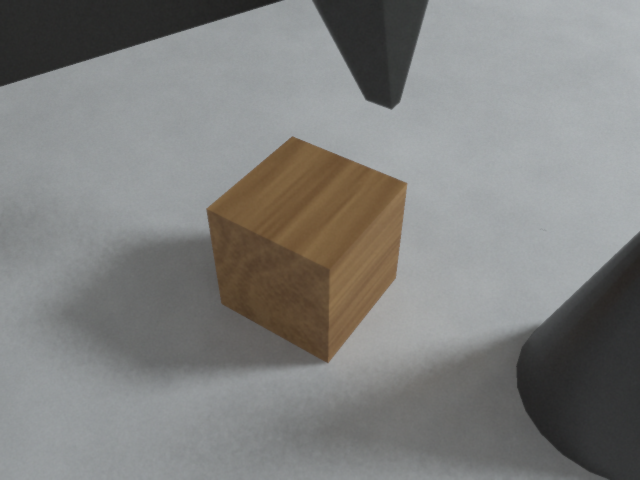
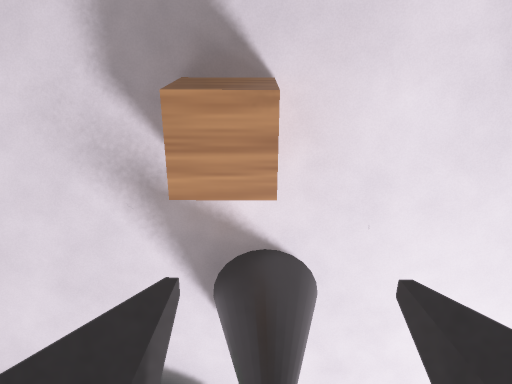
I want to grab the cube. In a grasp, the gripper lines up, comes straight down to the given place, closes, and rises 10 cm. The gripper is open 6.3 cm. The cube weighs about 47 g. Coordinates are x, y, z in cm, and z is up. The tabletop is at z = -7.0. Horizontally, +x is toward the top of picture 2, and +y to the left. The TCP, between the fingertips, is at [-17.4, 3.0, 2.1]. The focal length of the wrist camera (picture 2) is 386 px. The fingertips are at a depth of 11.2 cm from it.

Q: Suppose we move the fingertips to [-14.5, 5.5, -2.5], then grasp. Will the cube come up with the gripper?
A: No

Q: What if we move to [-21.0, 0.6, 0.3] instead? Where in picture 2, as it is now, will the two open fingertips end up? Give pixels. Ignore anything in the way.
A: [261, 339] and [433, 340]
